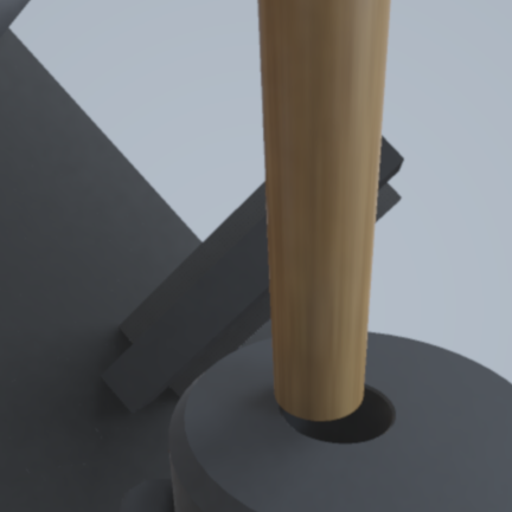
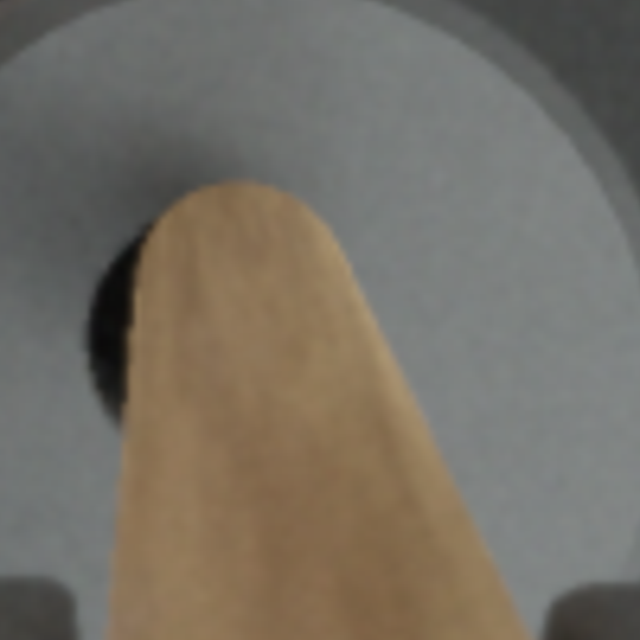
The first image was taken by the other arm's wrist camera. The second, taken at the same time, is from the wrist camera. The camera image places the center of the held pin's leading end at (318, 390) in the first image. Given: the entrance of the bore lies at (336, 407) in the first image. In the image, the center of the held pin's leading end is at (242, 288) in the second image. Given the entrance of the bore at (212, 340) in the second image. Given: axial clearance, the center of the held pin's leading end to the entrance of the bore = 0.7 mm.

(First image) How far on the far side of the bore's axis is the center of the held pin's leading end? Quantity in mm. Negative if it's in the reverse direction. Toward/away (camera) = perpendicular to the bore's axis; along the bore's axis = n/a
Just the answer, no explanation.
2.0

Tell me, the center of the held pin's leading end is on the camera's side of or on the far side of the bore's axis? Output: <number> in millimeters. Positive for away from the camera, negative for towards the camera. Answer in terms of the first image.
2.0

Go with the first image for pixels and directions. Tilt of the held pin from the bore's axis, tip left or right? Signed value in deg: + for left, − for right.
-1

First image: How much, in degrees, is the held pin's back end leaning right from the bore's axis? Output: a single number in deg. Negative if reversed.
-1

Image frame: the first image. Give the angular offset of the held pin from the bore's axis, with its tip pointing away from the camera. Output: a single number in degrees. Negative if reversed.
7
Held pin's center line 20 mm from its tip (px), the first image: (320, 220)
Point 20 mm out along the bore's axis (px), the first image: (347, 226)
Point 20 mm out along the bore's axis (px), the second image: (279, 421)
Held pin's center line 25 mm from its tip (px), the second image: (260, 386)
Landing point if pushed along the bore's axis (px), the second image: (240, 286)
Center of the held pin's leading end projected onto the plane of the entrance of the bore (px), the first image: (318, 395)

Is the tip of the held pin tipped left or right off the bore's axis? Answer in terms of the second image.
Right

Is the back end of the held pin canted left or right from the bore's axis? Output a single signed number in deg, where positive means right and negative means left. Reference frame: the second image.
-7

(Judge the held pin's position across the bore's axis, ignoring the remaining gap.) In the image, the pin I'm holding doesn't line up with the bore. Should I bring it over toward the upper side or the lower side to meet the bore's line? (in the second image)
lower

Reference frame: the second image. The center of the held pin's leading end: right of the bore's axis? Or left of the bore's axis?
Right

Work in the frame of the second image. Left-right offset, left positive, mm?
-1.4 mm
